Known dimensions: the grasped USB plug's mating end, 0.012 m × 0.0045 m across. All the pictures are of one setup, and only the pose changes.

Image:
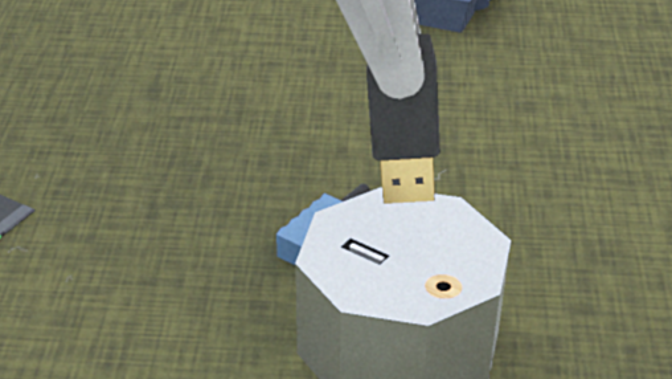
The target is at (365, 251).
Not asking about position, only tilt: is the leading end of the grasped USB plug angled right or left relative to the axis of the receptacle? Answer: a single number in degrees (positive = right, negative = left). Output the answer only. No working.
6
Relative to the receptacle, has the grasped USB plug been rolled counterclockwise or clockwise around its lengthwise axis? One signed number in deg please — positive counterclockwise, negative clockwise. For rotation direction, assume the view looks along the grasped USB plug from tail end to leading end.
33
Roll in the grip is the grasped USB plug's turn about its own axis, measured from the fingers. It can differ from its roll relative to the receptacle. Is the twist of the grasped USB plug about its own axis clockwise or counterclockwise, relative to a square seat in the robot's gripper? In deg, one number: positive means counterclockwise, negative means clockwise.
0
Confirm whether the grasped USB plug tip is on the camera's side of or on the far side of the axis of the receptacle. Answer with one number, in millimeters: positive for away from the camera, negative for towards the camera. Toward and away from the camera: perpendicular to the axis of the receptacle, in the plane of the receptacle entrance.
-8.0
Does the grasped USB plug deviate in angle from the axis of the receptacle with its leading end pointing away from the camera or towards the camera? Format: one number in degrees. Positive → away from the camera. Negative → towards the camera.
-8

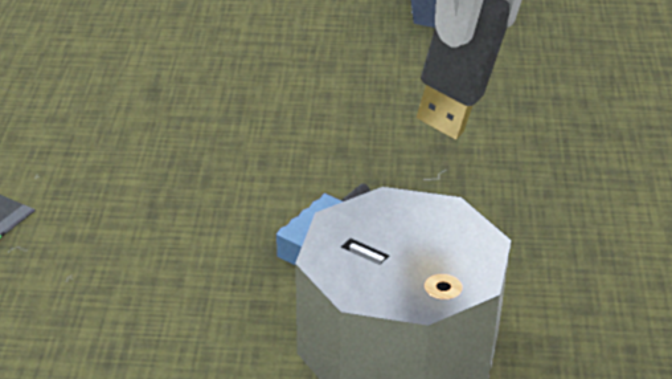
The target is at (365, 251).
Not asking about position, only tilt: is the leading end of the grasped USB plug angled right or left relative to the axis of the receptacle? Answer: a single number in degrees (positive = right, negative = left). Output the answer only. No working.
-10
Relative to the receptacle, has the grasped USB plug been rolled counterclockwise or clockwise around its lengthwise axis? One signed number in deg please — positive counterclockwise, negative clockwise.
3
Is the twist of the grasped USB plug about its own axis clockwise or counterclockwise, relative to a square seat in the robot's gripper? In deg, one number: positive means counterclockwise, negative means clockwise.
19
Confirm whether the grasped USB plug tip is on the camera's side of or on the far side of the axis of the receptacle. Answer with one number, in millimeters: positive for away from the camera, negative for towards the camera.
26.1
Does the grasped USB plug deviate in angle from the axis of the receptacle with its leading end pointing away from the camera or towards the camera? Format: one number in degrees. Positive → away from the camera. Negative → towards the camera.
6

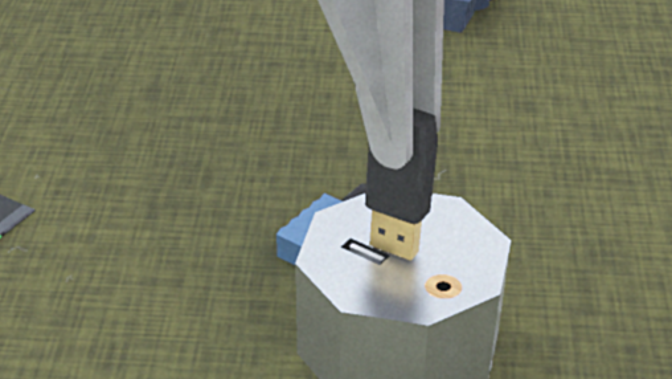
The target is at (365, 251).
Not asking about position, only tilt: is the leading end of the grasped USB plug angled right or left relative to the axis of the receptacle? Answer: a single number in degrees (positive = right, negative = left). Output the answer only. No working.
-2
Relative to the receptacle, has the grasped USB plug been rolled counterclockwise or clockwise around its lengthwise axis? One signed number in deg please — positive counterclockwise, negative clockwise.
5
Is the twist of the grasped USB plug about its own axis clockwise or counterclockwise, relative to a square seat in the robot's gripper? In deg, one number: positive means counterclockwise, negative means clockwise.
5
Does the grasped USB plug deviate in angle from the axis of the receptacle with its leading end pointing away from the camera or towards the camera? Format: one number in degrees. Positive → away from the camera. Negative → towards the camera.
-3

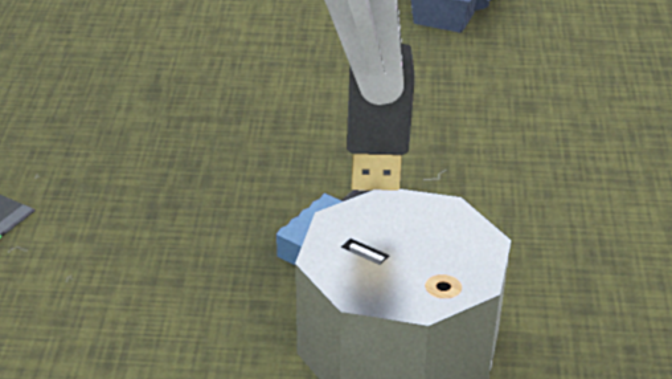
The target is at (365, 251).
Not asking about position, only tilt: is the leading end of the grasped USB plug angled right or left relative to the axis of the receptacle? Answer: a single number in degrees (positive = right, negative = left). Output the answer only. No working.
-1
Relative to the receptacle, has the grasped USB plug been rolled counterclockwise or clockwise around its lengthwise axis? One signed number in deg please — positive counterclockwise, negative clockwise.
34
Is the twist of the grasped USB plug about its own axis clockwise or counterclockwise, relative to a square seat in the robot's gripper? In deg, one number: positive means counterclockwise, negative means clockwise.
0
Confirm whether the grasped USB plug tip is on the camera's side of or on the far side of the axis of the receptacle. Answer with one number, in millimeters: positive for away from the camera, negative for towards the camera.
13.6
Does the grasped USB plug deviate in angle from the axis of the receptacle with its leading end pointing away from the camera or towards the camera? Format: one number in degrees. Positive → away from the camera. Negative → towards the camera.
0

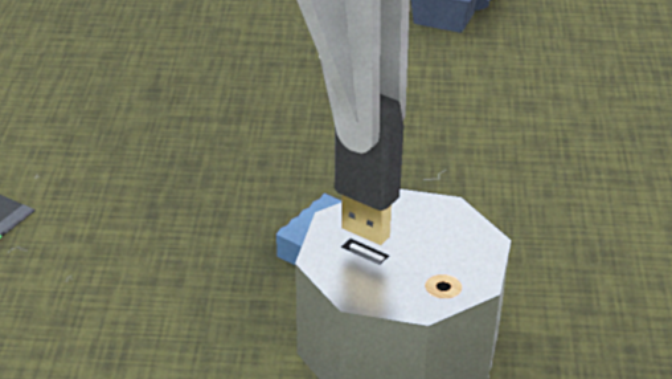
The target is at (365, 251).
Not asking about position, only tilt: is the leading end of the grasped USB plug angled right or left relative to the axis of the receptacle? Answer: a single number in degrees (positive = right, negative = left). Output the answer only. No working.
0
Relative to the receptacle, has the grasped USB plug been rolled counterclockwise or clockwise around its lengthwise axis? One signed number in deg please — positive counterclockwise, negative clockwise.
0
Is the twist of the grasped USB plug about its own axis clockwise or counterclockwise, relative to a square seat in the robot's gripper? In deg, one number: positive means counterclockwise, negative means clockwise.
0
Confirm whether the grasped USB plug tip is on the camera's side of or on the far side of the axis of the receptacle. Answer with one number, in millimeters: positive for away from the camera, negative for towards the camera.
0.0
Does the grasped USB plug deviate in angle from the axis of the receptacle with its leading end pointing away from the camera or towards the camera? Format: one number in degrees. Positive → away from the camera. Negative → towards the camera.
0

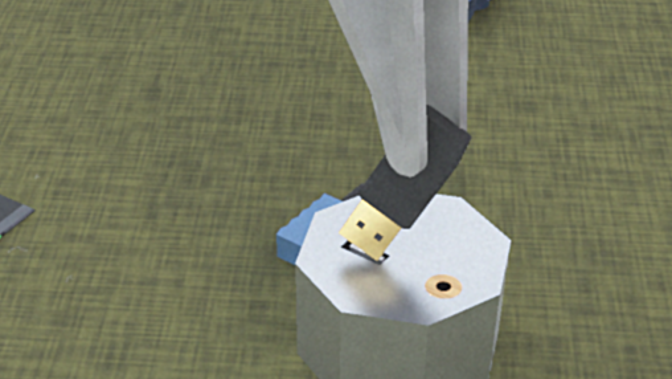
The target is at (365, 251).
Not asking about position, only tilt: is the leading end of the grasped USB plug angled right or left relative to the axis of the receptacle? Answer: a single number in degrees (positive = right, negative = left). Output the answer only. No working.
-30
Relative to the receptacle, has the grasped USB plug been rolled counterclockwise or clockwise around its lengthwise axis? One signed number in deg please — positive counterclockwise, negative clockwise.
15
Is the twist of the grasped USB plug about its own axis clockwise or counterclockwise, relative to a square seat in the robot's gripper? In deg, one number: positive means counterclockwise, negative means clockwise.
15
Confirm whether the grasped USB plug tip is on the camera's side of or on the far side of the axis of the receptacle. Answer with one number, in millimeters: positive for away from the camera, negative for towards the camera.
-2.2
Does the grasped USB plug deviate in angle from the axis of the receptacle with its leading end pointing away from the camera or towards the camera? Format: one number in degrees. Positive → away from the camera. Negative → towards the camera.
-7

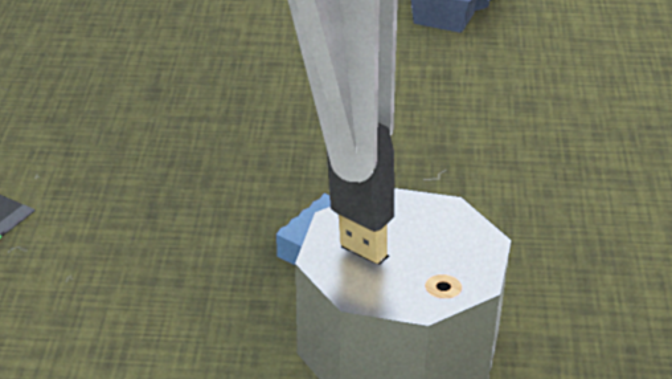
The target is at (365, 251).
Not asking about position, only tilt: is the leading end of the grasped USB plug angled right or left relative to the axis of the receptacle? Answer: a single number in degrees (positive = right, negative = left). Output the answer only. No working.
3
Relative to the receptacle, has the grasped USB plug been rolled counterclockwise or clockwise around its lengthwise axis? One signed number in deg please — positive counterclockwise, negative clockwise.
-3
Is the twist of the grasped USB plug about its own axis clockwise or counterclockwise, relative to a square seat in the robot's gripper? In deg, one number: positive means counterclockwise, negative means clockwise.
-22
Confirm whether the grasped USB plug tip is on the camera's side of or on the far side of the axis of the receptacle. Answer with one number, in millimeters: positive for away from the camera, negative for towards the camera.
-1.6
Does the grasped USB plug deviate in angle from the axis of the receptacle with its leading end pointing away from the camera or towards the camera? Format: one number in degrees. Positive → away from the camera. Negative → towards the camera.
4

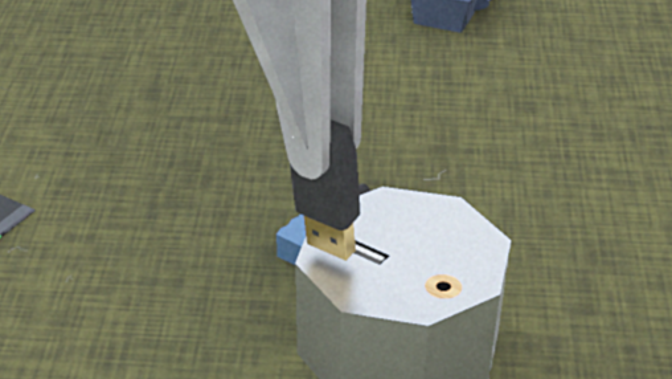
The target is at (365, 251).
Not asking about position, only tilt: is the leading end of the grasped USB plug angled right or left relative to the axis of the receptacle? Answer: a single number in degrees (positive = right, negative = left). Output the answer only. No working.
4
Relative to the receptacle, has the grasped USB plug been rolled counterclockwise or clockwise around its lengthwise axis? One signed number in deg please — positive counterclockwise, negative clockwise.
2
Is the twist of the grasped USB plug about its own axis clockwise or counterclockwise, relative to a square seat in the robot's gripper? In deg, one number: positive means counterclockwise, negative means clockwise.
4
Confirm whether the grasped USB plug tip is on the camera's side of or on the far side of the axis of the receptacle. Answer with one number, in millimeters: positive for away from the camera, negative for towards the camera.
-2.6
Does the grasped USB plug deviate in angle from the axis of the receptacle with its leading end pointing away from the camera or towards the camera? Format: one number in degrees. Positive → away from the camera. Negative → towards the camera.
6
